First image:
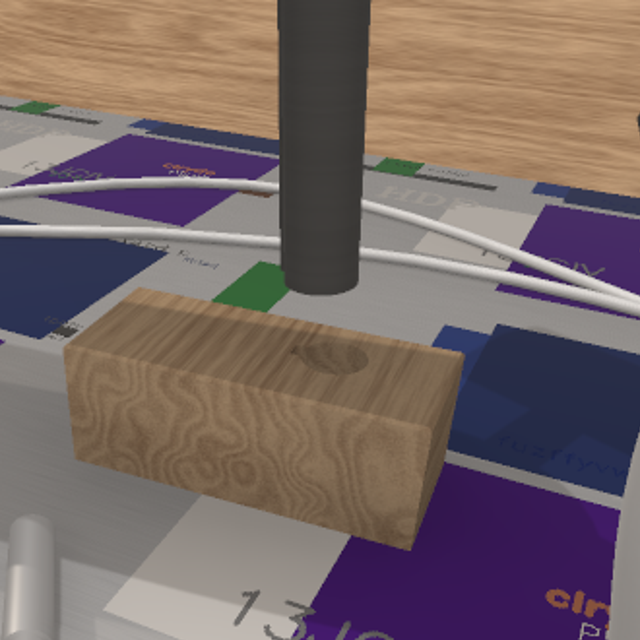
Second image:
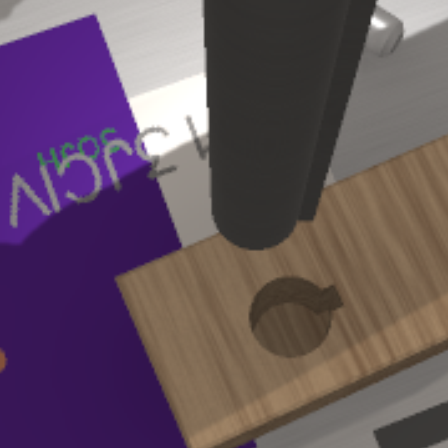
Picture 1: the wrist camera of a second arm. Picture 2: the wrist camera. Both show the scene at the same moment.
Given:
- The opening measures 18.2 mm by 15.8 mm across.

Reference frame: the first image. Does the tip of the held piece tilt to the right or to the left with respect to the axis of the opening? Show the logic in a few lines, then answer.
Tip at [320, 280]
30 mm back along its center line: [323, 125]
If it were straight, that would be at [333, 126]
The difference has a component of 9.9 px to the left
At about 5.51 px/mm, that's 9.9 / 5.51 = 1.8 mm
Its upper end leans asin(1.8 / 30) = 3° that way, so its tip points to the right
Final answer: Right

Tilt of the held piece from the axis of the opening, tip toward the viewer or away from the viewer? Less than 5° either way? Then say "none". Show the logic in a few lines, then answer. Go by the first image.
If it were straight, the held piece would be seen about 67° from end-on
It's seen about 67° from end-on
Its upper end leans 67 - 67 = 0°
Final answer: none

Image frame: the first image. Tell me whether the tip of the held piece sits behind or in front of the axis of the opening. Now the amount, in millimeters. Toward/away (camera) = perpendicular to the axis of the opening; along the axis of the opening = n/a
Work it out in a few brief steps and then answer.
Tip at [320, 280], opening at [334, 357]
Gap along the axis ≈ 25.3 mm
Pushed straight in, it lands at [312, 388]
Its miss has a component of 32.5 px toward the viewer
Scale that way ≈ 2.18 px/mm
Offset = 32.5 / 2.18 = 14.9 mm
Final answer: In front, 14.9 mm

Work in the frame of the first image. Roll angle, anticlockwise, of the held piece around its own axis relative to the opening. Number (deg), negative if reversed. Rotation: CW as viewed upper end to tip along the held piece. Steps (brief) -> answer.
Across its tip, its midline runs from [290, 269] to [352, 293]
Matched to the opening, that would run from [280, 275] to [362, 286]
So it's rolled about 26° clockwise
Final answer: -26

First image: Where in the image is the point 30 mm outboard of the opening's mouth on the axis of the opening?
[346, 233]

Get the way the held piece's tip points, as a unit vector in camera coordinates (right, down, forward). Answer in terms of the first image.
[0.03, 0.82, 0.57]

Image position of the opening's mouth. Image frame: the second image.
[290, 316]

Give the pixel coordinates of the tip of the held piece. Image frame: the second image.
[255, 207]

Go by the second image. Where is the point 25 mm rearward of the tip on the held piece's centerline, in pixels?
[260, 155]

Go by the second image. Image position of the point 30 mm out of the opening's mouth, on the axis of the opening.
[292, 284]

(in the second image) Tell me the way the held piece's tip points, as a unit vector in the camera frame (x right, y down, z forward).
[-0.11, 0.22, 0.97]

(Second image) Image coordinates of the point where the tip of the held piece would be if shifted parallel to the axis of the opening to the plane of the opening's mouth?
[258, 243]

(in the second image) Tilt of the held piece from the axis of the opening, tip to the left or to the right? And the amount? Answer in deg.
Left, 3°
